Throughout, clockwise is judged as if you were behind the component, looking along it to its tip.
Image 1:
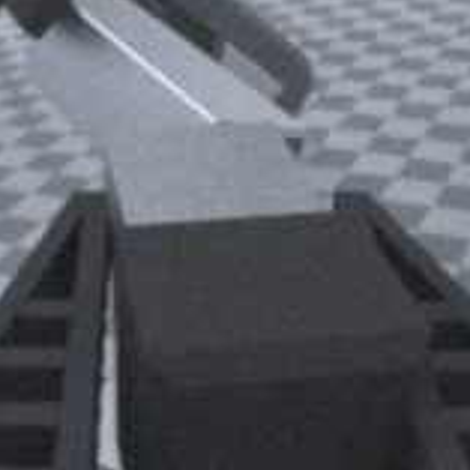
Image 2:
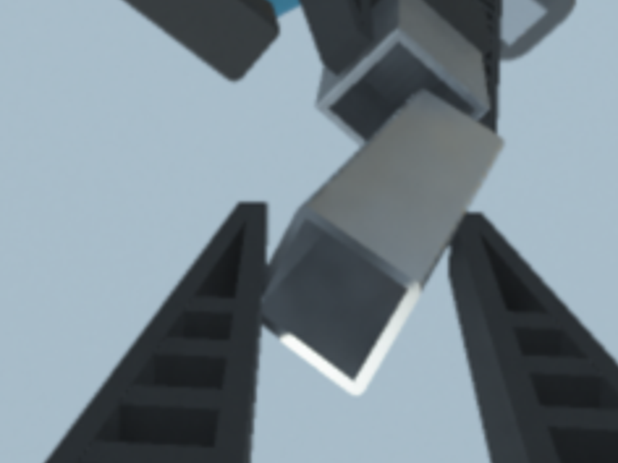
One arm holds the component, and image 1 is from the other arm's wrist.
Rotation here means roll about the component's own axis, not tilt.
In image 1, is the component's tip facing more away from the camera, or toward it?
toward

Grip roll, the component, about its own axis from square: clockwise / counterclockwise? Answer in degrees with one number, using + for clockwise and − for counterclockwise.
25
